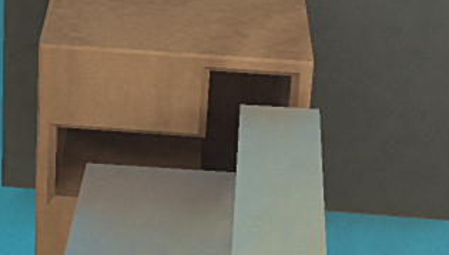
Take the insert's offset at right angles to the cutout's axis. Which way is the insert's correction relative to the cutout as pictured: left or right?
Left
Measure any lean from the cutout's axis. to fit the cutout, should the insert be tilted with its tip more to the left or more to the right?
left
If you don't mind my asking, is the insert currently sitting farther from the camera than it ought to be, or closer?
farther
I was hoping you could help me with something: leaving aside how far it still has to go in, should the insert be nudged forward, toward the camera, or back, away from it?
forward
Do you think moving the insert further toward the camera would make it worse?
No
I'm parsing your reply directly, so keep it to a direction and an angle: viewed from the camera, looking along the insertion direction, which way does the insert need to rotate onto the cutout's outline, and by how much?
clockwise 2°
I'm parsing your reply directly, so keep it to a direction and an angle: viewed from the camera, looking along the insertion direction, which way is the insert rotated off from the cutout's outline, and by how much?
counterclockwise 2°
